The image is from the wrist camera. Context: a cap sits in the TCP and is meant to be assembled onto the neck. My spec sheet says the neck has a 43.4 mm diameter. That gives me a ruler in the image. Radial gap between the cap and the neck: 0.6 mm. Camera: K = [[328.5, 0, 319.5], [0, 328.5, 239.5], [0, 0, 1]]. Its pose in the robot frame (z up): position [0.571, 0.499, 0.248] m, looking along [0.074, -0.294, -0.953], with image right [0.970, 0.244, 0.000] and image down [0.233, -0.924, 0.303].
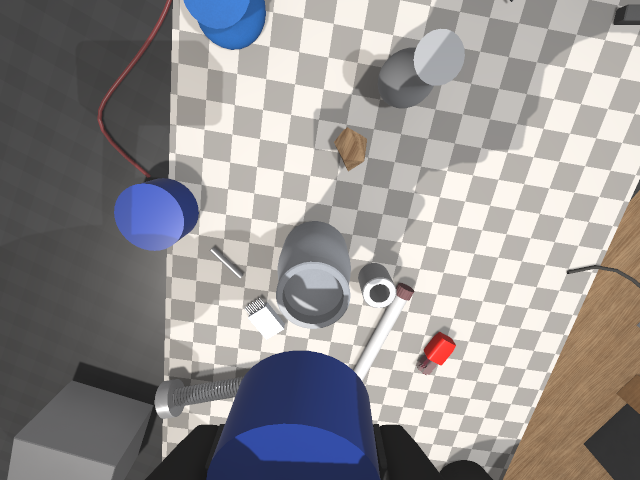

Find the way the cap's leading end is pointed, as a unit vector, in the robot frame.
[0.04, 0.01, -1.00]
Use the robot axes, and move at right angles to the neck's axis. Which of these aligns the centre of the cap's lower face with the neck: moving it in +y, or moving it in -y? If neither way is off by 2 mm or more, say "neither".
+y
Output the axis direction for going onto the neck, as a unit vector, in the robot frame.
[0.00, 0.00, -1.00]
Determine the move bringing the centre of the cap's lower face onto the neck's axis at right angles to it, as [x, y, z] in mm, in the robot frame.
[1.5, 2.5, 0.0]
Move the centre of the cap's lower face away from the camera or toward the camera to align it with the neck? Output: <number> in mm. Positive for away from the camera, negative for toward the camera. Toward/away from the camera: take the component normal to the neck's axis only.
-2.1
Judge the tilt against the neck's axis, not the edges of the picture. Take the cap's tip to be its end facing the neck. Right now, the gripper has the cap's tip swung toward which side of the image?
Right
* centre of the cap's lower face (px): [302, 406]
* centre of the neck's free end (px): [313, 297]
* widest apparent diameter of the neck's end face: 72 px
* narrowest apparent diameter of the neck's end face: 64 px
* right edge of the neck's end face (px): [348, 298]
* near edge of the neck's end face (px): [314, 263]
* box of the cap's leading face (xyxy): [236, 350, 369, 456]
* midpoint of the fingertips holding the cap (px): [299, 433]
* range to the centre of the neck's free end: 19.3 cm
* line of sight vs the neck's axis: 28°
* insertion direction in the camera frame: [0.00, -0.30, 0.95]
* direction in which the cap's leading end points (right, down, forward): [0.04, -0.31, 0.95]
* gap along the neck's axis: 78.5 mm
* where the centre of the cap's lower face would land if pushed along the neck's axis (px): [309, 300]
